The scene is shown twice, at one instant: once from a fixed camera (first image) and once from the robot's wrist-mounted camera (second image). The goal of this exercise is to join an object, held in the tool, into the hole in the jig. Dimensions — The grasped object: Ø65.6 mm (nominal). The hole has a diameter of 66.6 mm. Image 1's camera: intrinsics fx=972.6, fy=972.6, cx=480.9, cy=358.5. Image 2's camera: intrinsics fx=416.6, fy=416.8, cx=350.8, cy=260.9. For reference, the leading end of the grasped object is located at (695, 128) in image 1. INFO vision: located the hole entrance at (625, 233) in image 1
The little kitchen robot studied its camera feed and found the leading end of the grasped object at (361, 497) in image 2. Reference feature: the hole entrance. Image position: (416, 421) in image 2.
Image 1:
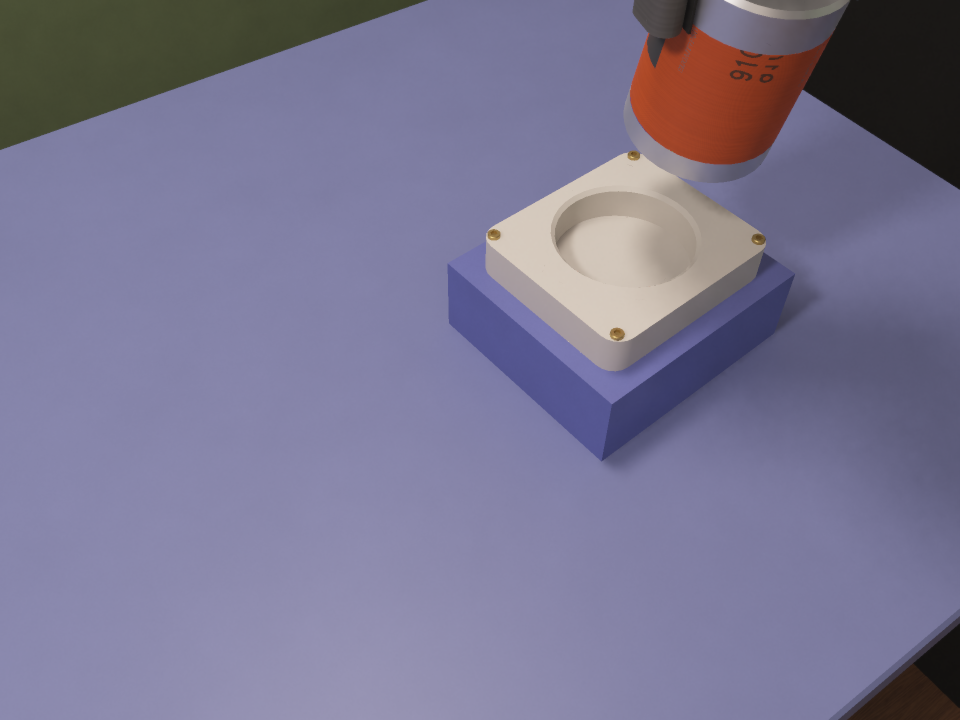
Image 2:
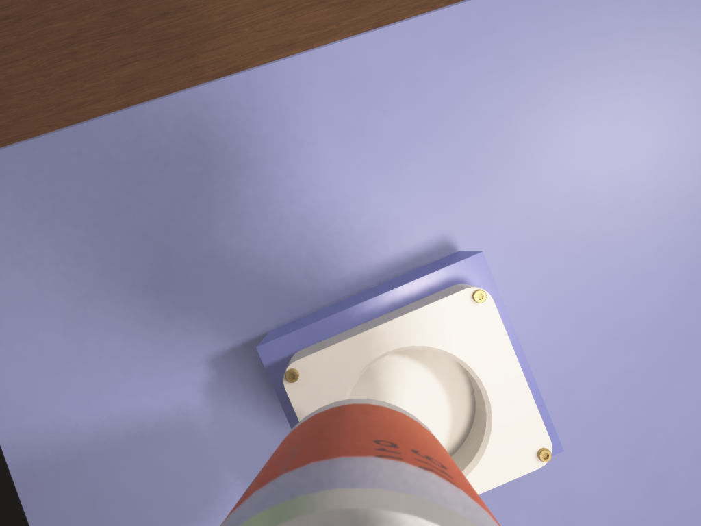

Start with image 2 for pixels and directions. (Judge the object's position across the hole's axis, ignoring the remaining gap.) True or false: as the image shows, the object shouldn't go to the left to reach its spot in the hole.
True
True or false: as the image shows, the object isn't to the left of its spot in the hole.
False
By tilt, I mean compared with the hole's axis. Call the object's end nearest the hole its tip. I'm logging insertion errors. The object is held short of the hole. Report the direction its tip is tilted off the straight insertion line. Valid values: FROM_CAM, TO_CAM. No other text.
FROM_CAM
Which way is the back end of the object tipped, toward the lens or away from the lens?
Toward the lens
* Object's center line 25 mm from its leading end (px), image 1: (713, 85)
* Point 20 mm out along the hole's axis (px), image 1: (631, 201)
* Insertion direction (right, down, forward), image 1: [-0.01, 0.65, 0.76]
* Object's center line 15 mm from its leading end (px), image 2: (360, 516)
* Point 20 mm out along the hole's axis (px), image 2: (425, 441)
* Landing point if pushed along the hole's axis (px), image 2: (355, 432)
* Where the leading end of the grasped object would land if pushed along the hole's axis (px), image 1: (676, 215)
